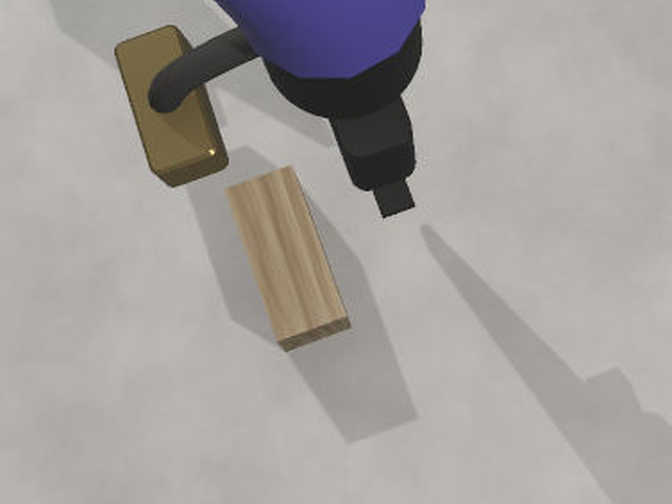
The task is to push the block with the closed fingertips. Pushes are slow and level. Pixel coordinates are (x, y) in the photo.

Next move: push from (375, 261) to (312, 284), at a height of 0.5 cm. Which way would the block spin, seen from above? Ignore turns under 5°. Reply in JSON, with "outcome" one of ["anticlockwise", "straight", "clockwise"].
{"outcome": "clockwise"}
